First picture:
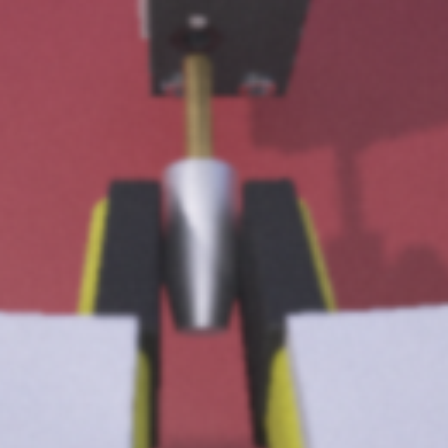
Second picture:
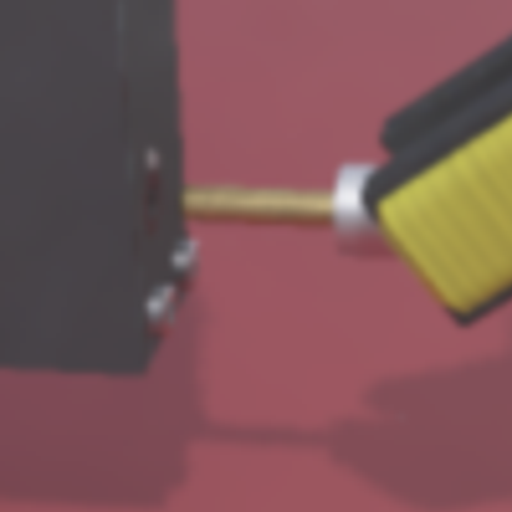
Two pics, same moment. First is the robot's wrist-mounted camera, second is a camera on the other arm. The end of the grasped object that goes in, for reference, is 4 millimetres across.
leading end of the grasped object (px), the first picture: (197, 58)
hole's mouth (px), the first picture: (196, 39)
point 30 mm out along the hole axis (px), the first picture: (200, 235)
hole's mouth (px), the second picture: (152, 201)
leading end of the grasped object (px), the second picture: (182, 202)
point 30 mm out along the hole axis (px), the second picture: (418, 215)
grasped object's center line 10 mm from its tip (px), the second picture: (270, 207)
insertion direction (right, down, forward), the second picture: [-1.00, -0.05, 0.04]
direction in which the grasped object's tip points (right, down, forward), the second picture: [-1.00, -0.05, 0.04]
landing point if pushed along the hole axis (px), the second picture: (152, 201)
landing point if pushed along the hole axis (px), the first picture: (196, 39)
